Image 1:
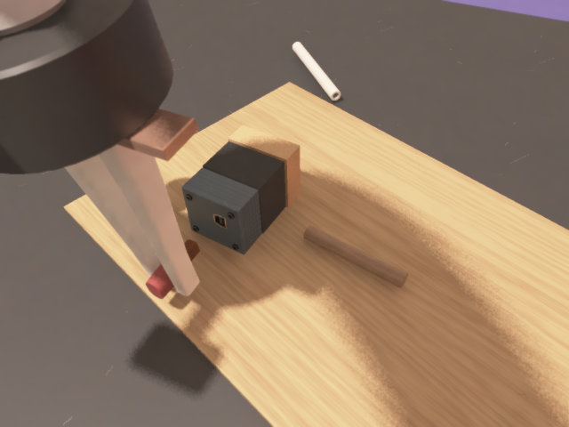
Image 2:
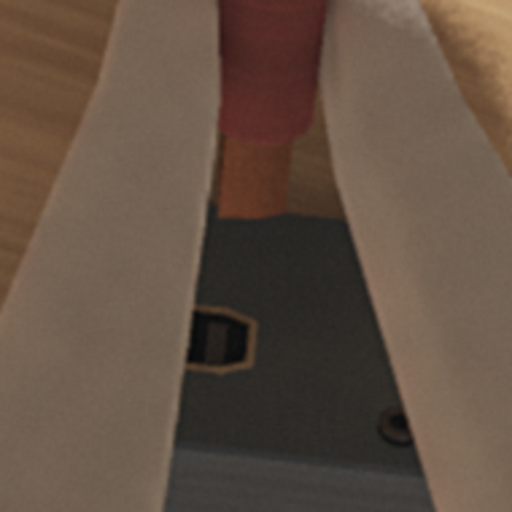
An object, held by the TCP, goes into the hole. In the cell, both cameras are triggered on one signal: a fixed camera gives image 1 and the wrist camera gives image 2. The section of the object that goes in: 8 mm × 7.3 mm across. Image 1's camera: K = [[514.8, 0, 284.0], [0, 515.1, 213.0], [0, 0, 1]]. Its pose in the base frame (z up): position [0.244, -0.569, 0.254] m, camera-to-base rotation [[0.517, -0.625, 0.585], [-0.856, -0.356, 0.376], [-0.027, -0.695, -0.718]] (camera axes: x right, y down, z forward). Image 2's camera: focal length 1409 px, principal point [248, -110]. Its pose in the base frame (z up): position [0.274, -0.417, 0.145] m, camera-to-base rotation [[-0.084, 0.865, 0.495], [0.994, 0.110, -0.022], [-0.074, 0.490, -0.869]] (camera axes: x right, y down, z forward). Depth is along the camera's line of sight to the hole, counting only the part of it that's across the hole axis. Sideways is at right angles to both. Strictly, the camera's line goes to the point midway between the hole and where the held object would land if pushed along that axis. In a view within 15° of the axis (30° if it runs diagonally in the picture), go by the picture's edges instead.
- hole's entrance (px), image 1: [219, 220]
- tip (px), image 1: [193, 244]
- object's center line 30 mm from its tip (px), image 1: [161, 282]
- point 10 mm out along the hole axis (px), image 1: [210, 231]
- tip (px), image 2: [250, 196]
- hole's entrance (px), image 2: [216, 339]
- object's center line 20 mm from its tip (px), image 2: [266, 43]
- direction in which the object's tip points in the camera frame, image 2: [-0.08, 0.90, 0.43]
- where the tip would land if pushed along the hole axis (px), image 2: [234, 342]
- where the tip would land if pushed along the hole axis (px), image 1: [217, 219]

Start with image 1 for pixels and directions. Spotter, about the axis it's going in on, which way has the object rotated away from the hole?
Counterclockwise

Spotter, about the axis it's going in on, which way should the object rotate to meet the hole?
Clockwise

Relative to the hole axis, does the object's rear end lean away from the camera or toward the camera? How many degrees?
away, 4°

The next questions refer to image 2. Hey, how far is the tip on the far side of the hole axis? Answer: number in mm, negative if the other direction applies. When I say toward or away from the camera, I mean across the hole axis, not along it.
0

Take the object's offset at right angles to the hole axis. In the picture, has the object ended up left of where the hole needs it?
No

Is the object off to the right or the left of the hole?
It's off to the right.
